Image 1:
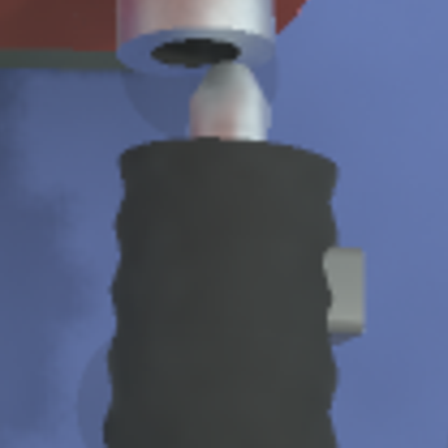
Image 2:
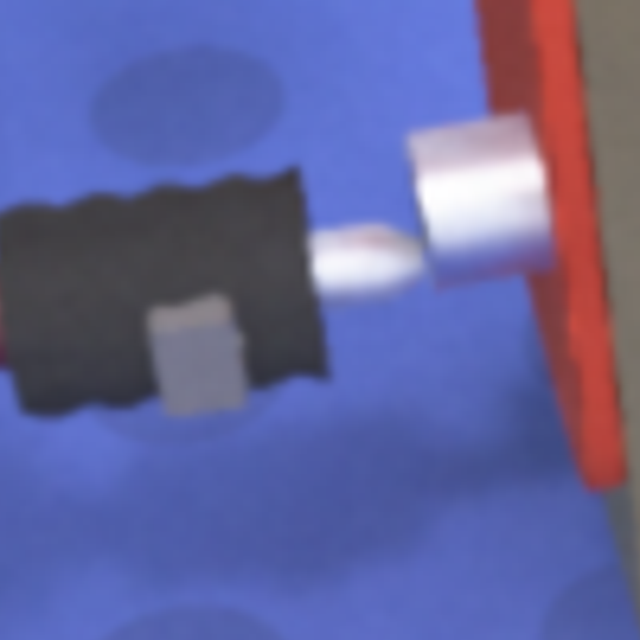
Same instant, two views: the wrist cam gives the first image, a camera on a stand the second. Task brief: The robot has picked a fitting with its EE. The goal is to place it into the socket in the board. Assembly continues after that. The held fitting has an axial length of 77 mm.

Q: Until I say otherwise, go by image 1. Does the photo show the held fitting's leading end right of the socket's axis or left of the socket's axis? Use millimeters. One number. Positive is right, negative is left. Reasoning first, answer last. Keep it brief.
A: Leading end at (229, 68), socket at (195, 53)
Gap along the axis ≈ 0.6 mm
Pushed straight in, it lands at (229, 62)
Its miss has a component of 33.5 px right
Scale that way ≈ 11.99 px/mm
Offset = 33.5 / 11.99 = 2.8 mm
Answer: 2.8
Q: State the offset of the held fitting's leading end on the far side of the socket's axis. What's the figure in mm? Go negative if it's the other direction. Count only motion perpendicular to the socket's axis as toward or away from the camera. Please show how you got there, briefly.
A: Image 1: leading end at (229, 68), socket at (195, 53)
Image 2: leading end at (423, 257), socket at (420, 212)
Let g be the gap along the axis, d the offset away from image 1's camera, and s the offset to the right in image 1
s ≈ 2.8 mm
In image 1 it looks 1.4 mm out along the axis: 0.95 g + 0.32 d = 1.4
In image 2 it looks 3.7 mm across the axis (down is positive): 0.87 d + 0.49 s = 3.7
Solving: g = 0.6 mm, d = 2.7 mm
Answer: 2.7
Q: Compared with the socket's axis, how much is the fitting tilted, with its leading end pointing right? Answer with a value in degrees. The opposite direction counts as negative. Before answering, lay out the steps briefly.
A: Leading end at (229, 68)
20 mm back along its center line: (222, 302)
If it were straight, that would be at (239, 303)
The difference has a component of 17.0 px left
At about 12.7 px/mm, that's 17.0 / 12.7 = 1.3 mm
Its rear end leans asin(1.3 / 20) = 4° that way, so its leading end points right
Answer: 4
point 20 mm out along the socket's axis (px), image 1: (203, 291)
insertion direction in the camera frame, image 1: [0.03, -0.94, 0.35]
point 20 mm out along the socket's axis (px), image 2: (175, 256)
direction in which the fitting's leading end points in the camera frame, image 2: [0.97, -0.14, 0.19]
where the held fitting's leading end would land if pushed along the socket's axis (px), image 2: (430, 256)
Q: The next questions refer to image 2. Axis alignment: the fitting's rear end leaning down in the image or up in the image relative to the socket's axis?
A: up
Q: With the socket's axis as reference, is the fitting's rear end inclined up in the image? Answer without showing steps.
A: yes
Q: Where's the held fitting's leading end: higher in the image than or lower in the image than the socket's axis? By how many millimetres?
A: lower, 3.7 mm
